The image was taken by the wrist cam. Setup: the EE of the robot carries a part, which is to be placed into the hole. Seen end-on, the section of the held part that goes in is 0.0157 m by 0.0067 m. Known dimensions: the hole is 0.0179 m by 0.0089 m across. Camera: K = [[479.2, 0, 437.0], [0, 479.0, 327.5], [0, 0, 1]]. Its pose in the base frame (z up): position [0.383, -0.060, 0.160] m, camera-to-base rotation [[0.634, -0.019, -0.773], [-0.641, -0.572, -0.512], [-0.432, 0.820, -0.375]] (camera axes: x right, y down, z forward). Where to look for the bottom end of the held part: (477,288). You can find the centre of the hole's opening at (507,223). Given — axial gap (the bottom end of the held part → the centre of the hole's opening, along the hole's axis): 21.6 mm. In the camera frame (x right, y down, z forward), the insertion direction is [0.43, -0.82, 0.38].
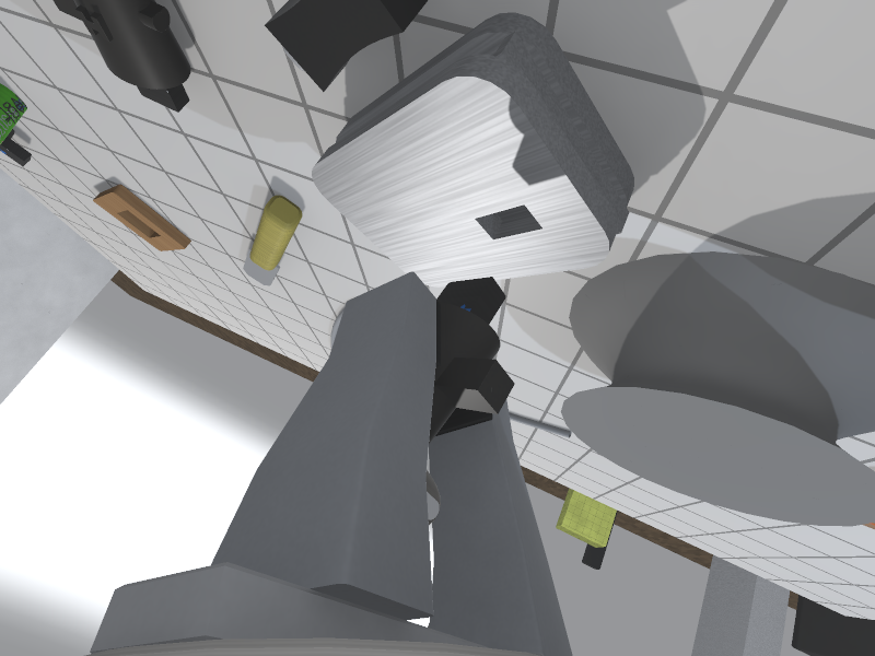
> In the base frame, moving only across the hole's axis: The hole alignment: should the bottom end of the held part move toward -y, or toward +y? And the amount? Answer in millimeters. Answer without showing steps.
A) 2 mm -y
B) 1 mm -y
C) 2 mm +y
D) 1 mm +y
D

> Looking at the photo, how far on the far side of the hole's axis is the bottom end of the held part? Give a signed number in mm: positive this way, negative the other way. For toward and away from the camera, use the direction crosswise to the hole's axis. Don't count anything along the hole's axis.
0

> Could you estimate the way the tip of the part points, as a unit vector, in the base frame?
[-0.01, -0.14, -0.99]

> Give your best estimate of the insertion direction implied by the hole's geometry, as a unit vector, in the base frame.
[0.00, 0.00, -1.00]

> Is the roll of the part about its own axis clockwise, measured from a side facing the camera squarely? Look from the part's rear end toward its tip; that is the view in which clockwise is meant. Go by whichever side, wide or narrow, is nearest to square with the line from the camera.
Yes

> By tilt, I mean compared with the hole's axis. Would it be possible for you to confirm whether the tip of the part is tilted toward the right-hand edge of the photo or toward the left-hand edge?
It is tilted toward the right-hand edge.

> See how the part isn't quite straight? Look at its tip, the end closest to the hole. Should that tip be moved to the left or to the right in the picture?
Left

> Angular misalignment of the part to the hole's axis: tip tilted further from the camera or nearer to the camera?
Further

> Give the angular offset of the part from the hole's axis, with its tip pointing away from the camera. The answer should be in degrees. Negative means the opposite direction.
5

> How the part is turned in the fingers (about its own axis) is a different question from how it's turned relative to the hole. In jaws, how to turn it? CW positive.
+10°

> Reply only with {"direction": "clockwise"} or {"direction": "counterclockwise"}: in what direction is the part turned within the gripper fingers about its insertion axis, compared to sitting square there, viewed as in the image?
{"direction": "counterclockwise"}
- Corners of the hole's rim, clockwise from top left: (474,218), (524,204), (543,228), (493,239)
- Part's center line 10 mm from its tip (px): (457,317)
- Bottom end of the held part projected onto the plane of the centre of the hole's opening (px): (509,225)
